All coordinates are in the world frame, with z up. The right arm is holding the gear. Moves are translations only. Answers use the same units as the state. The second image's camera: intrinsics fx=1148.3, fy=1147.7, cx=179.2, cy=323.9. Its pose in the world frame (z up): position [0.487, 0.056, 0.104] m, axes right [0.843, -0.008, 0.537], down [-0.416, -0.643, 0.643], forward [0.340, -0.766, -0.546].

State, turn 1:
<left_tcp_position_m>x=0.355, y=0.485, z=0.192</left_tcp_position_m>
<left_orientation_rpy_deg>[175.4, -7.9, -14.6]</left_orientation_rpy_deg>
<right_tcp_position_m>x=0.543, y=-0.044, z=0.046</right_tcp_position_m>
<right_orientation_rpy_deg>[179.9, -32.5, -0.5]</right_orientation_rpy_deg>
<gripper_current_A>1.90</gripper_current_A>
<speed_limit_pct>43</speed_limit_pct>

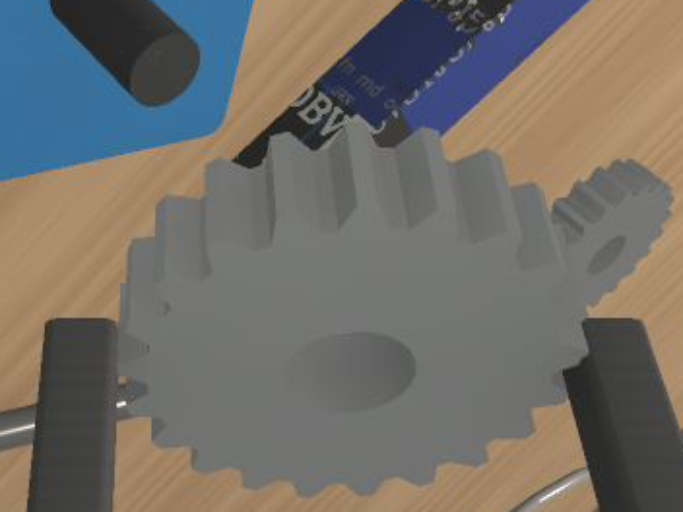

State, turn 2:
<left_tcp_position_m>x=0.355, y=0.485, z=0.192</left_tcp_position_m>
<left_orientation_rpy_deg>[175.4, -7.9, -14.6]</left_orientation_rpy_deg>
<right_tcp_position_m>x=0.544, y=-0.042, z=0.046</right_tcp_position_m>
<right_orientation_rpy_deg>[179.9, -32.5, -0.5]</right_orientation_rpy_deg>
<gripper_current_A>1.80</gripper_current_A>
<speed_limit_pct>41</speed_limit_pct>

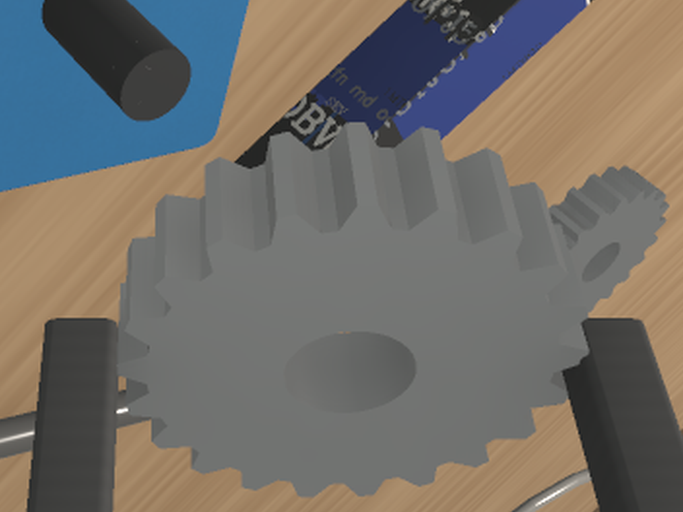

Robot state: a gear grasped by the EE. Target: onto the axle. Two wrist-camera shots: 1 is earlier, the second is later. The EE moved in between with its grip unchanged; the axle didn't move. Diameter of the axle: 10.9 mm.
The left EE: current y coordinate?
0.485 m
